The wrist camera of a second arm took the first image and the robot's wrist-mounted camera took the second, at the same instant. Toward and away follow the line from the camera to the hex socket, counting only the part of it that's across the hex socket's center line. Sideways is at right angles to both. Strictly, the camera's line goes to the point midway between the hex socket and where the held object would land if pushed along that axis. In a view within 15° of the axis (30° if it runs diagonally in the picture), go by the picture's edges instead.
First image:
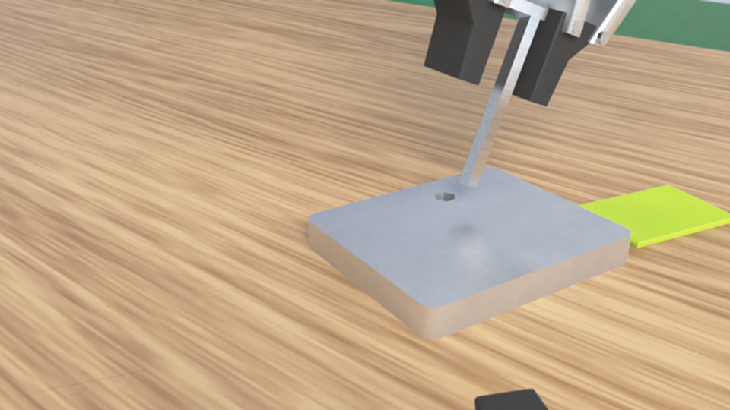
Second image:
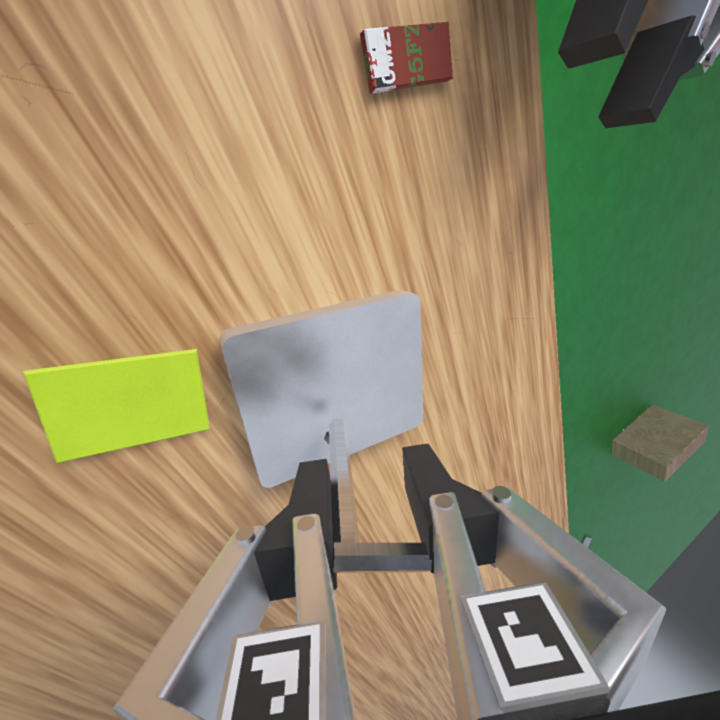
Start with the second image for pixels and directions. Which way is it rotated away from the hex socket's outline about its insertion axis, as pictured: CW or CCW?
CW
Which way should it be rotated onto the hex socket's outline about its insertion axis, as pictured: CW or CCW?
CCW
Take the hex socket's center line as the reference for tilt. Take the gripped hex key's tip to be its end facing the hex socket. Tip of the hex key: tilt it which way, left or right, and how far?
19° to the left
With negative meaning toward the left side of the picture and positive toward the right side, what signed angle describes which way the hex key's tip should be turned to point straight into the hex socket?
-19°
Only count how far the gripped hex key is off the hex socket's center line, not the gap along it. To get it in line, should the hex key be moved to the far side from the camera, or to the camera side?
To the far side from the camera, 11.1 mm.
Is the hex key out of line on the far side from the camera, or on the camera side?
On the camera side, 11.1 mm.
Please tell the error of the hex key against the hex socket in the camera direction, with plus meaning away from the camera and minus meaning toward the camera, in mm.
-11.1 mm
